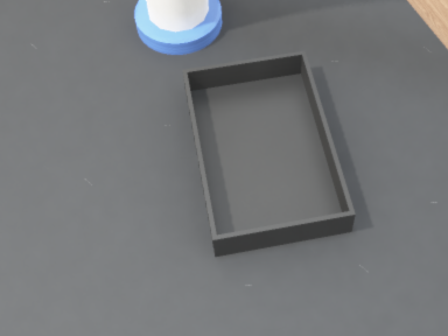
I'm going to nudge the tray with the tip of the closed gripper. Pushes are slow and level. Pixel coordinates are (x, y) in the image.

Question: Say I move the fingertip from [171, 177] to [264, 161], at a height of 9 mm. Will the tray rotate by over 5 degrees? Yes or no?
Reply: Yes
